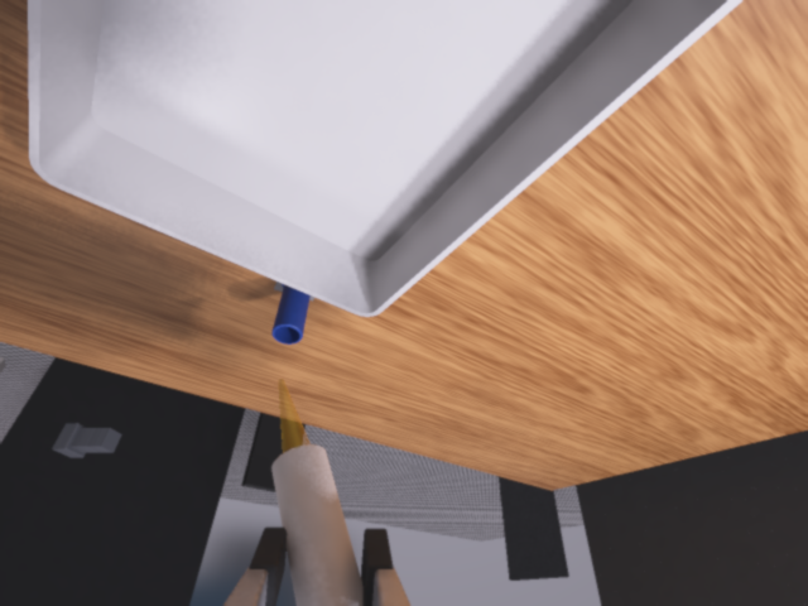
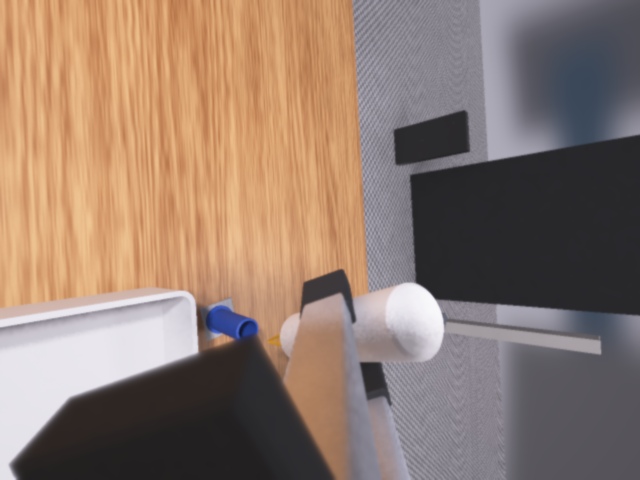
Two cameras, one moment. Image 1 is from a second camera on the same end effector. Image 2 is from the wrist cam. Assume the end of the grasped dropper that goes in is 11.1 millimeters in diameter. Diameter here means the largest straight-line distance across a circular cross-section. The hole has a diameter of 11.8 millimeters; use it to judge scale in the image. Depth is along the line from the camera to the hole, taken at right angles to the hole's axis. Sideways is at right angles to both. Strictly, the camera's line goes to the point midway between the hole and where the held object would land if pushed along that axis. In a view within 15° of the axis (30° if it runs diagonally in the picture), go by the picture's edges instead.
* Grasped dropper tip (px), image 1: [280, 380]
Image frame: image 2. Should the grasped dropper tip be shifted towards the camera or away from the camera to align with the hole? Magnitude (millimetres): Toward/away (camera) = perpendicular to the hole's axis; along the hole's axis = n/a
3 mm away
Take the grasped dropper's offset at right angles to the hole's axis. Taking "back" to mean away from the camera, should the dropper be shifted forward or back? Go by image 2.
back
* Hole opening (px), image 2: [248, 330]
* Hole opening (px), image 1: [287, 335]
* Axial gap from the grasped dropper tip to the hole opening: 27 mm
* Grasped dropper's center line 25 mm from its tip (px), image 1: [292, 432]
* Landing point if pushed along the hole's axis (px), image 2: [243, 330]
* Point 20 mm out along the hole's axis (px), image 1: [279, 369]
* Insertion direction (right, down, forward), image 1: [-0.04, -0.69, 0.72]
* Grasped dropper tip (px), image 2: [269, 341]
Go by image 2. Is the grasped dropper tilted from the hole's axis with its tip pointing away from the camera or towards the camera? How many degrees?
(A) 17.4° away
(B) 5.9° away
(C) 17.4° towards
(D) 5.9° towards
A
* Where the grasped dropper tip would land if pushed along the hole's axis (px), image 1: [291, 332]
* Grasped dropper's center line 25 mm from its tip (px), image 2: [290, 338]
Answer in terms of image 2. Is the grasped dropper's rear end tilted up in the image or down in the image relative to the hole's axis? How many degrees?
10.3° up
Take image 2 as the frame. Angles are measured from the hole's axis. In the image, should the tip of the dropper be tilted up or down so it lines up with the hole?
up
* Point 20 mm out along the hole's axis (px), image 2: [266, 338]
